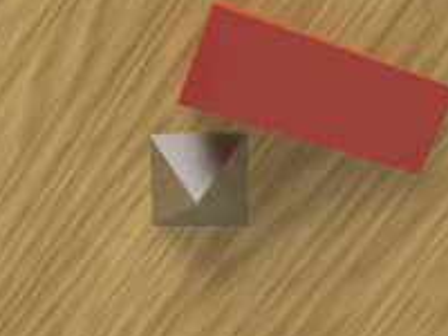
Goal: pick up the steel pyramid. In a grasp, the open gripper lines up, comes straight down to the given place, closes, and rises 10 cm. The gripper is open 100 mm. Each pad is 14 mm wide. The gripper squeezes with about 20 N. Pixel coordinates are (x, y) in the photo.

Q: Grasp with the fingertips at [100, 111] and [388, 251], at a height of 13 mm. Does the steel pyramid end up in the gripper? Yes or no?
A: No
